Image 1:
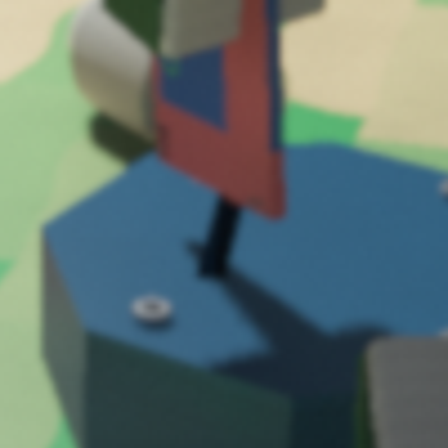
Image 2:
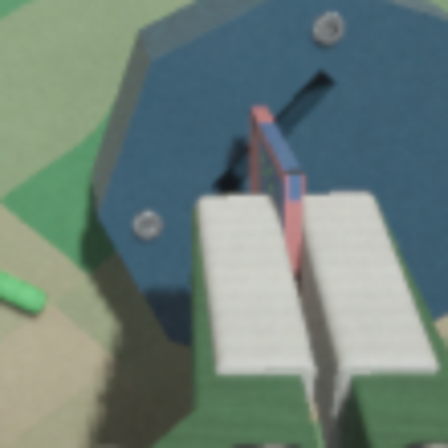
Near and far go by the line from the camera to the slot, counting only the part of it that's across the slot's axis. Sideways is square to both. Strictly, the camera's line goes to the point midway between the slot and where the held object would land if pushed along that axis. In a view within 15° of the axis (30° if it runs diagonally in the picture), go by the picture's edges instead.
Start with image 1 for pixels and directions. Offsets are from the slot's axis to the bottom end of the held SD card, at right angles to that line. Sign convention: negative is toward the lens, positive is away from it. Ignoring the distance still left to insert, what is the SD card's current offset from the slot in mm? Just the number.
-6
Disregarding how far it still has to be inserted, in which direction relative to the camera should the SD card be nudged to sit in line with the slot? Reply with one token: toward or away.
away
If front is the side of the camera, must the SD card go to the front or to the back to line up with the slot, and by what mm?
To the back, 6 mm.
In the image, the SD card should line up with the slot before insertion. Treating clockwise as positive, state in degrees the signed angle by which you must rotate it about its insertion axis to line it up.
+42°
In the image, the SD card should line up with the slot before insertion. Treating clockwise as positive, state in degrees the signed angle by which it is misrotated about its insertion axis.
-42°
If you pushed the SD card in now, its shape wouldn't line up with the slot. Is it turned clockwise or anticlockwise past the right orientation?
It's turned anticlockwise past it.
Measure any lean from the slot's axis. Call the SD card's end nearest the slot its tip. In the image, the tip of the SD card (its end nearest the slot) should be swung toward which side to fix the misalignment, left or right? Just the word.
left
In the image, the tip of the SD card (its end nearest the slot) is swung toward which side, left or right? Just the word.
right
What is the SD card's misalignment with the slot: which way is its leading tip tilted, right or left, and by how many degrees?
Right, 6 degrees
